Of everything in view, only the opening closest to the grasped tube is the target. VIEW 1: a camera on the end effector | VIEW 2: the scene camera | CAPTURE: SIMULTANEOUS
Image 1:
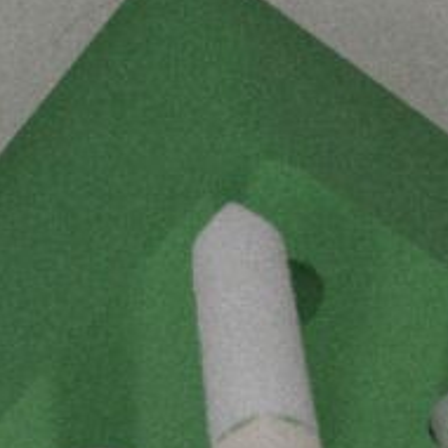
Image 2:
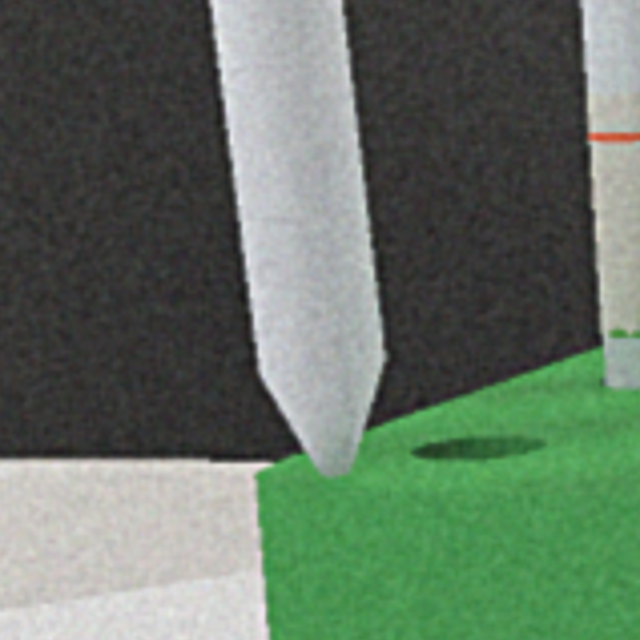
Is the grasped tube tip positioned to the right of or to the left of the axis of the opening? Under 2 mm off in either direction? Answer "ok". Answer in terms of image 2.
Left

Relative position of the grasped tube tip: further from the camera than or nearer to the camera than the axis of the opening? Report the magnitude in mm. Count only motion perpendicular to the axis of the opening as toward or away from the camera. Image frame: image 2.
6.9 mm nearer

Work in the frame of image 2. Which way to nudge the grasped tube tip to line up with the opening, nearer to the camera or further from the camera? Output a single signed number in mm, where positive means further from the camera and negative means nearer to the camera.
6.9

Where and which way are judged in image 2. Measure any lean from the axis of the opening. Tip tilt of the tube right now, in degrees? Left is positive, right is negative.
-2°

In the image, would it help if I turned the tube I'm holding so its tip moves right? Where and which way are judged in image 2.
No

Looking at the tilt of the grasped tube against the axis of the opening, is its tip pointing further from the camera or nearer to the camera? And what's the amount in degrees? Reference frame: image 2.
8° further

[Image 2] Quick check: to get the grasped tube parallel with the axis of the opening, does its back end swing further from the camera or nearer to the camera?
Further
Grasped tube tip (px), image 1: (232, 212)
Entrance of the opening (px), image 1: (277, 298)
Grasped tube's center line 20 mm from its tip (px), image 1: (248, 325)
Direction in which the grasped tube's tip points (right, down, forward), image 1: [0.00, -0.65, 0.76]
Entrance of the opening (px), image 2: (478, 448)
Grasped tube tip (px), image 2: (335, 471)
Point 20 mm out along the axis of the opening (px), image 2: (459, 179)
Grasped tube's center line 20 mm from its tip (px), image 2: (301, 203)
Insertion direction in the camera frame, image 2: [0.08, 0.98, 0.17]
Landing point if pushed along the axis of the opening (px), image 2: (336, 475)
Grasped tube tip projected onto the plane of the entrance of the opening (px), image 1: (231, 211)
